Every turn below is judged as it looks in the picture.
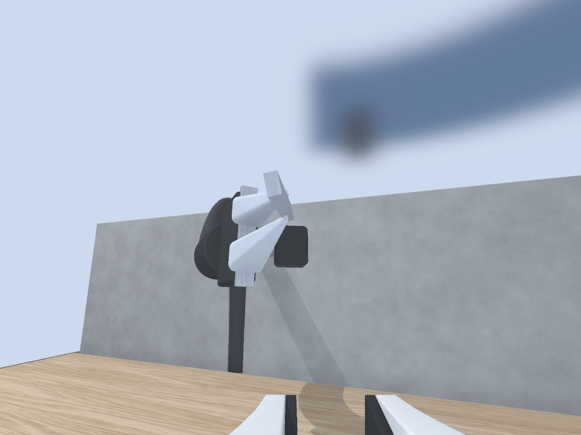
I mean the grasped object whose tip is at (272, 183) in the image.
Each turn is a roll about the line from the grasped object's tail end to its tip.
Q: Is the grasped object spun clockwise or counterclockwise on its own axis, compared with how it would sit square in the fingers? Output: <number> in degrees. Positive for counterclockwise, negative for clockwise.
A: 12
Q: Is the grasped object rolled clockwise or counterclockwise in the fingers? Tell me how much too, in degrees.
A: Counterclockwise, 12 degrees
